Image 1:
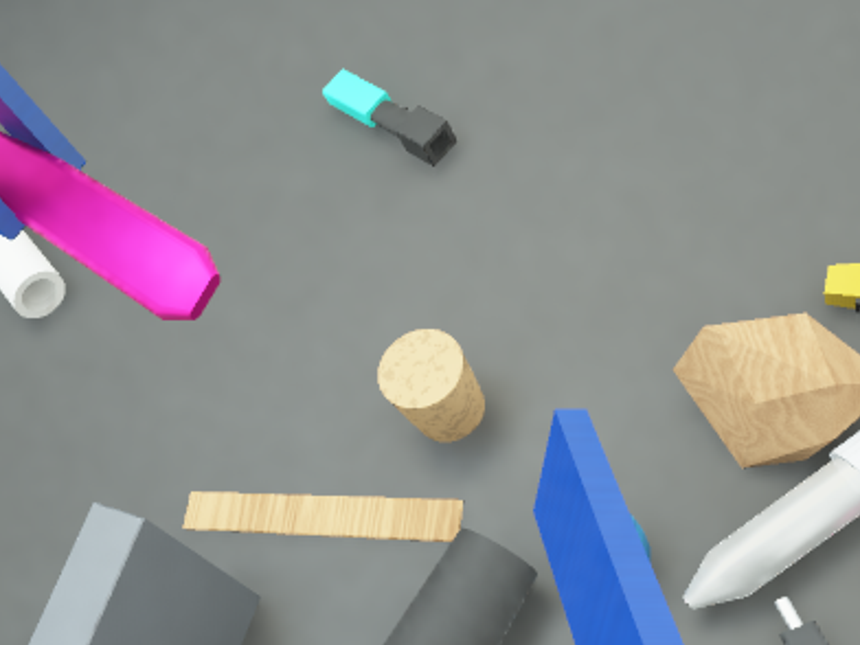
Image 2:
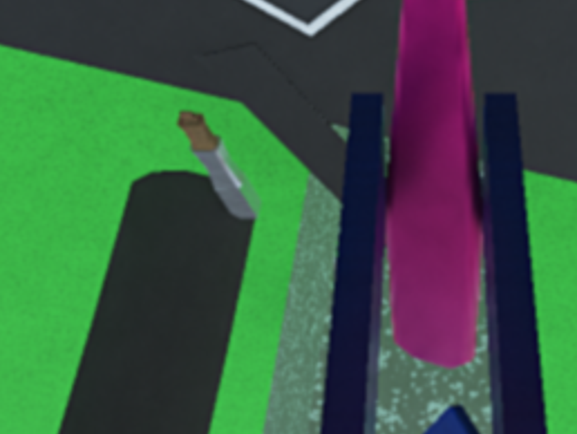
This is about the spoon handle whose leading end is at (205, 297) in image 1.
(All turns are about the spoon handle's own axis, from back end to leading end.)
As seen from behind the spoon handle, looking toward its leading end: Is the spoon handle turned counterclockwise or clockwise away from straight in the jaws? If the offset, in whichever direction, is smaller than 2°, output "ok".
Clockwise

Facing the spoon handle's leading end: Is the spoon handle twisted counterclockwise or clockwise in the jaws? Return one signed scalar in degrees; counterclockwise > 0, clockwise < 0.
16.9

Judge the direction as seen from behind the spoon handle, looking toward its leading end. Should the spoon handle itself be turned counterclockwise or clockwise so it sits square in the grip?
Counterclockwise

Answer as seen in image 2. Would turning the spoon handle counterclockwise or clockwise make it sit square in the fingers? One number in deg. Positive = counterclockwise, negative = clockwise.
16.9

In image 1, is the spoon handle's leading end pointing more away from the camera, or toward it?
Toward
